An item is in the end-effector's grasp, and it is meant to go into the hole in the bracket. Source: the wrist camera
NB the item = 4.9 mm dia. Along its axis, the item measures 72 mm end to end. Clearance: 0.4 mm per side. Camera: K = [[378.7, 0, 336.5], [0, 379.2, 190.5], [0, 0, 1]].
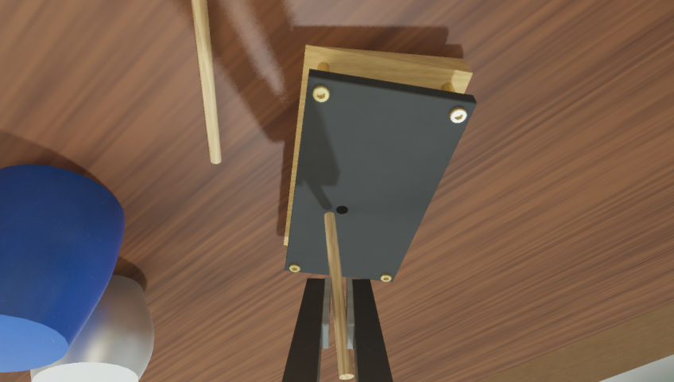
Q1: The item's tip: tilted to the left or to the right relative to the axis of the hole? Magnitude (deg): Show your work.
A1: Tip at (329, 215)
50 mm back along its center line: (339, 314)
If it were straight, that would be at (325, 313)
The difference has a component of 14.2 px to the right
At about 2.68 px/mm, that's 14.2 / 2.68 = 5.3 mm
Its back end leans asin(5.3 / 50) = 6° that way, so its tip points to the left
So: 6° left
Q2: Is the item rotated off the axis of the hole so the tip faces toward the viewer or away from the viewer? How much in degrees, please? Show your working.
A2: Tip at (329, 215)
50 mm back along its center line: (339, 314)
If it were straight, that would be at (325, 313)
The difference has a component of 1.4 px away from the viewer
At about 1.36 px/mm, that's 1.4 / 1.36 = 1.0 mm
Its back end leans asin(1.0 / 50) = 1° that way, so its tip points toward the viewer
So: 1° toward
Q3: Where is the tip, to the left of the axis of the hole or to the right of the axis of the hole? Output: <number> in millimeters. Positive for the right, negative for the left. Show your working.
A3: Tip at (329, 215), hole at (342, 210)
Gap along the axis ≈ 4.0 mm
Pushed straight in, it lands at (329, 209)
Its miss has a component of 12.5 px to the left
Scale that way ≈ 2.1 px/mm
Offset = 12.5 / 2.1 = 6.0 mm
So: -6.0
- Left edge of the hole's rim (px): (336, 209)
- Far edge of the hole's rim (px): (341, 214)
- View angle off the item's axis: 48°
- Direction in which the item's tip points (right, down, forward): [-0.09, -0.70, 0.71]
